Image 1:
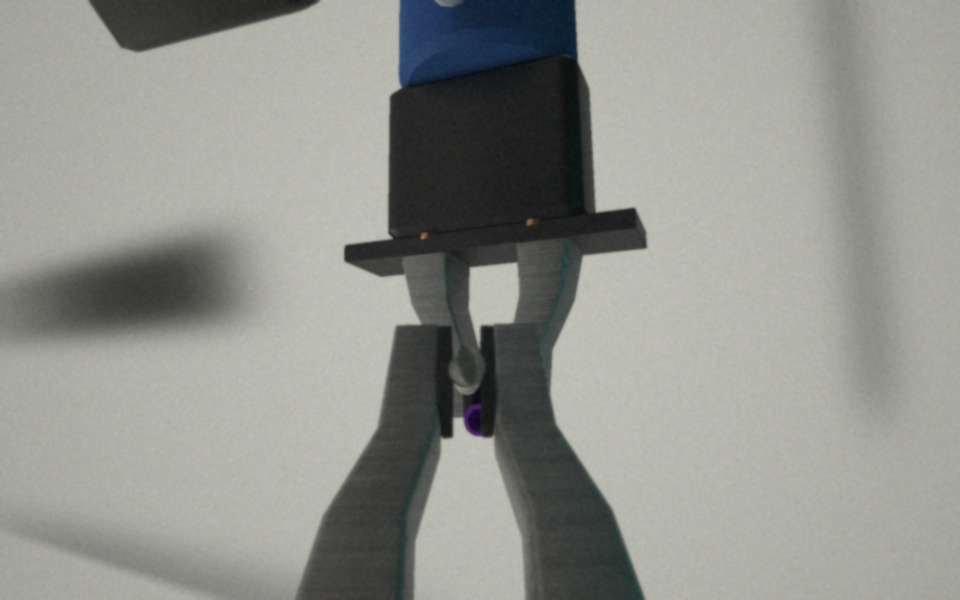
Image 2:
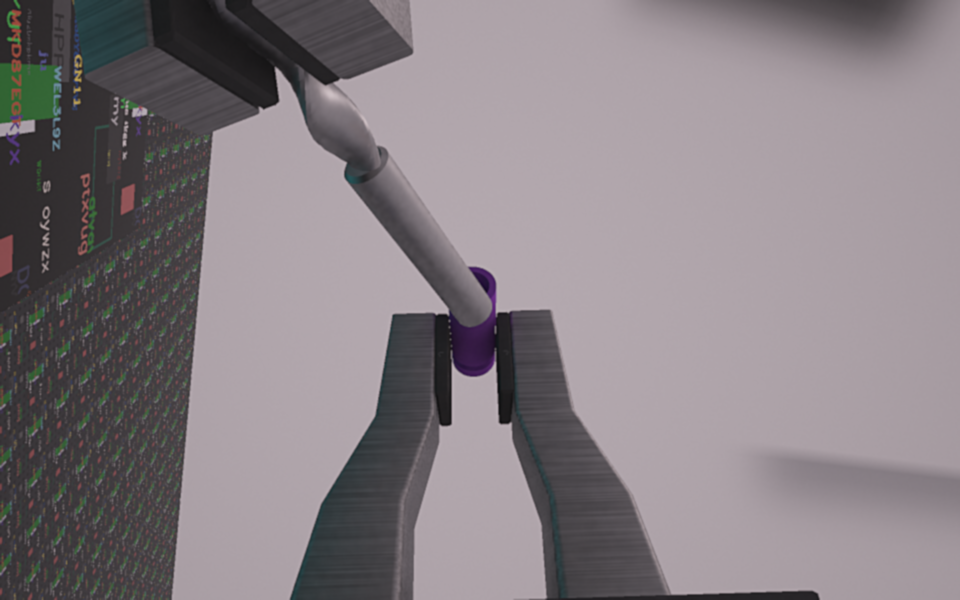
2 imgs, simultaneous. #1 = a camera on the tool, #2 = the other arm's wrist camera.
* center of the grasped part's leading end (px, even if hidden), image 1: (467, 383)
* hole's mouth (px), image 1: (478, 420)
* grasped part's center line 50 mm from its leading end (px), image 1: (467, 374)
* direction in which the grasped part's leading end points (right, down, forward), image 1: [-0.02, 0.16, 0.99]
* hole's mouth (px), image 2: (471, 285)
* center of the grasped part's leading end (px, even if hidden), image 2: (475, 312)
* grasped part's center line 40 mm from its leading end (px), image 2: (340, 129)
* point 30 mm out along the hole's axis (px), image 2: (467, 154)
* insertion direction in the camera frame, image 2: [0.01, 0.60, 0.80]
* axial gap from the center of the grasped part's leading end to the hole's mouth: 6 mm
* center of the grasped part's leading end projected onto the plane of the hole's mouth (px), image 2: (476, 333)
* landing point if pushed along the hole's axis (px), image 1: (475, 383)

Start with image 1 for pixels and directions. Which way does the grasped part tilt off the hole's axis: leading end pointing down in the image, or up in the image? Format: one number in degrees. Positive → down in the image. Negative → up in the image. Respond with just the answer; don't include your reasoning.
+0.4

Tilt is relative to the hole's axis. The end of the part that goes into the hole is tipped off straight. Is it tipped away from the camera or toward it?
away

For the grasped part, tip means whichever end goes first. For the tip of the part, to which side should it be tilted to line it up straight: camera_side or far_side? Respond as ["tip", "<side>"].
["tip", "camera_side"]

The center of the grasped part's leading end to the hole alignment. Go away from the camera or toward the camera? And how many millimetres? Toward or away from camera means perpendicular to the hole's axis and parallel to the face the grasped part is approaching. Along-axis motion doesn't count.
0 mm

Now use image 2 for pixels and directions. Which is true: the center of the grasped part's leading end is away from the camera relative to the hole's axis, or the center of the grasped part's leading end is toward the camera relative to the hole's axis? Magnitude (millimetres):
toward, 10 mm

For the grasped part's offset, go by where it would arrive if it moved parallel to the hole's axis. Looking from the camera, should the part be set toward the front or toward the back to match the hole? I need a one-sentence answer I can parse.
It should be set toward the back.
